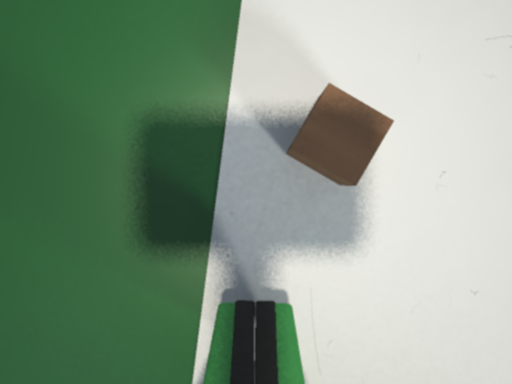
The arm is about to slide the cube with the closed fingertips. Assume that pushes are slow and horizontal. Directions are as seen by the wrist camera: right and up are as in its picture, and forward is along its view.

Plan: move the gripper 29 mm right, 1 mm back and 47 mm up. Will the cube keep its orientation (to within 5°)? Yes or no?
No

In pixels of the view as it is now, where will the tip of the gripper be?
(351, 176)

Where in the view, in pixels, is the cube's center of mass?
(335, 138)
